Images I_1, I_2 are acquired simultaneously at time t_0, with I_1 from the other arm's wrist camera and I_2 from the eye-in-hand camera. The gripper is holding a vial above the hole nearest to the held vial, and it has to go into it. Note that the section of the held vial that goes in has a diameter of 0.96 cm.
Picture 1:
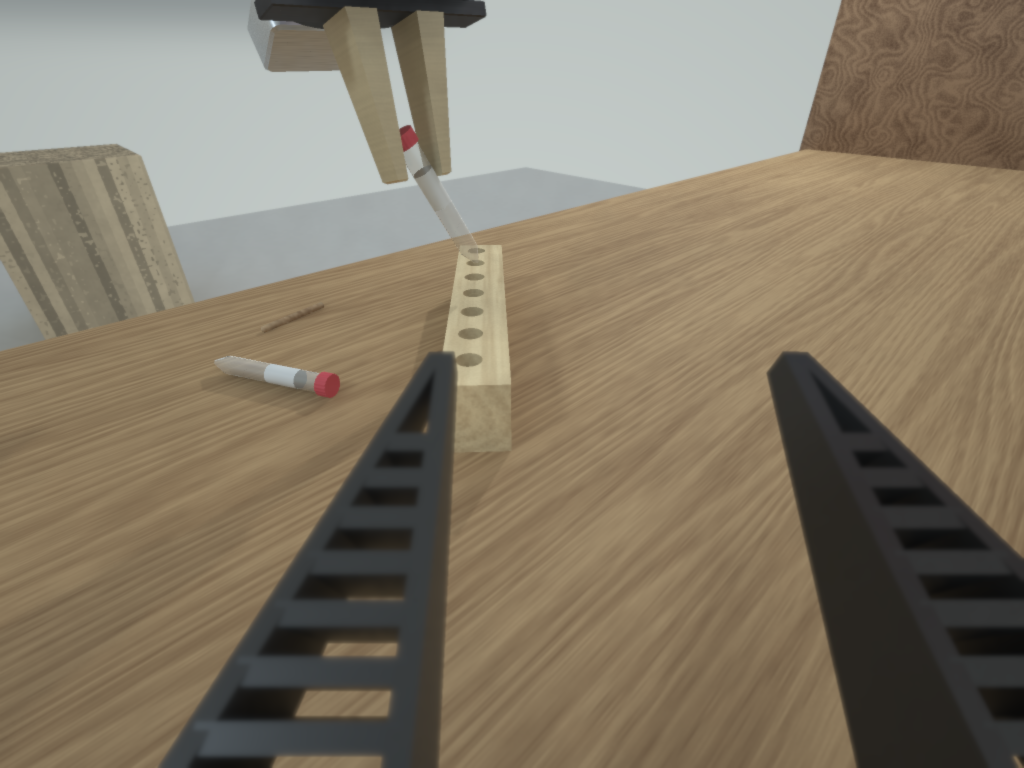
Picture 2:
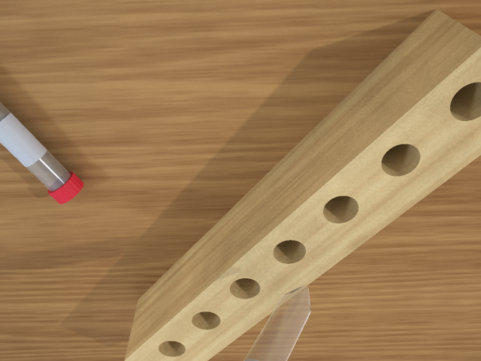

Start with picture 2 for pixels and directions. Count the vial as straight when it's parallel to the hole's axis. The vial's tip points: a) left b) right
b
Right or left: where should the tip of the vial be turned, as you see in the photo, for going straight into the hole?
left
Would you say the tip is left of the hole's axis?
No
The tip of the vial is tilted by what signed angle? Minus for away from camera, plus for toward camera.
-12.8°
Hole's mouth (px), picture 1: (473, 292)
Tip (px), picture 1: (476, 262)
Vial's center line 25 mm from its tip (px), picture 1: (452, 222)
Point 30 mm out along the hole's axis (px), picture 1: (470, 237)
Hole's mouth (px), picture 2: (289, 252)
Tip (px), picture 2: (305, 288)
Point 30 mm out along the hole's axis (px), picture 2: (300, 325)
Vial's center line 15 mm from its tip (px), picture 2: (287, 320)
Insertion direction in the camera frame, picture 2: [-0.01, -0.58, 0.82]
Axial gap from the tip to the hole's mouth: 16.2 mm
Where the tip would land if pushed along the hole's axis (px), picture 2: (298, 251)
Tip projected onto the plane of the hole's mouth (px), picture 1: (477, 291)
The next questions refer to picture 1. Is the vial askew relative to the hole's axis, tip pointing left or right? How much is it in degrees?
26.0° right
